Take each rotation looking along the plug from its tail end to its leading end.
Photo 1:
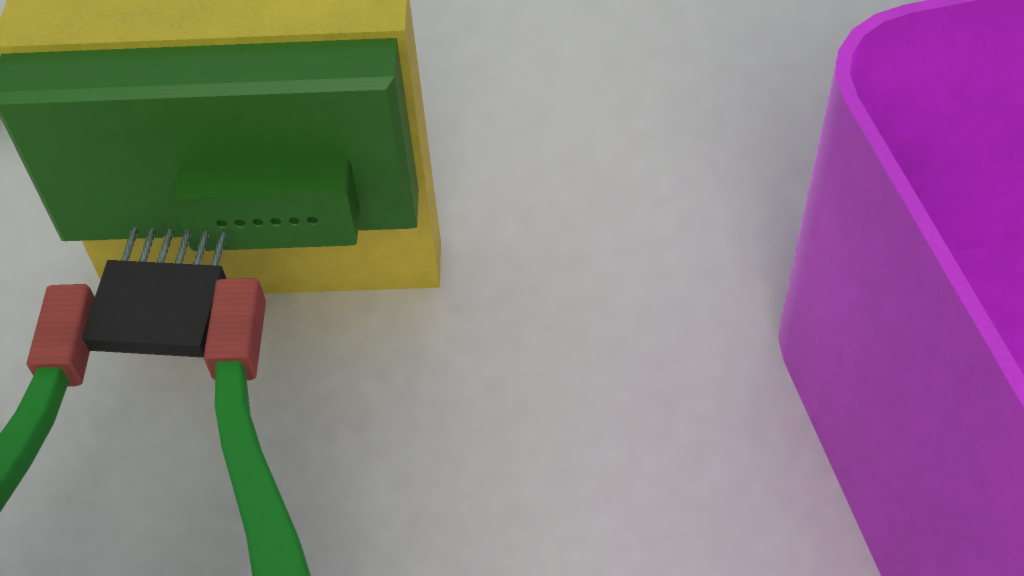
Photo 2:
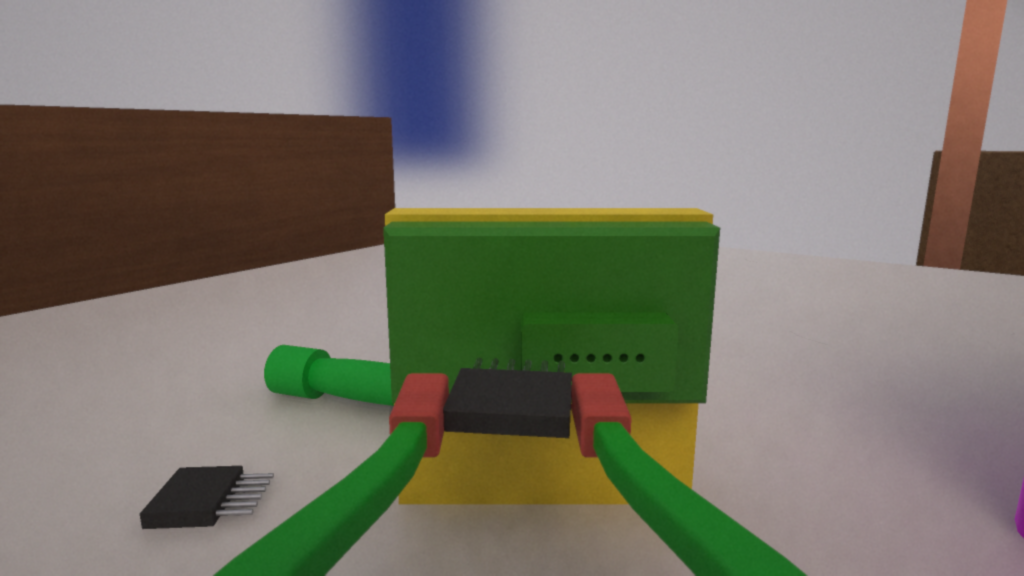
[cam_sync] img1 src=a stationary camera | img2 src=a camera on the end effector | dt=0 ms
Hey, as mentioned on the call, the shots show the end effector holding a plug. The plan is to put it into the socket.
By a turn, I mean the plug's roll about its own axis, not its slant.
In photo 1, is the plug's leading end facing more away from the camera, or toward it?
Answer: Away
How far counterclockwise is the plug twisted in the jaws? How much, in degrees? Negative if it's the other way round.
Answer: 0
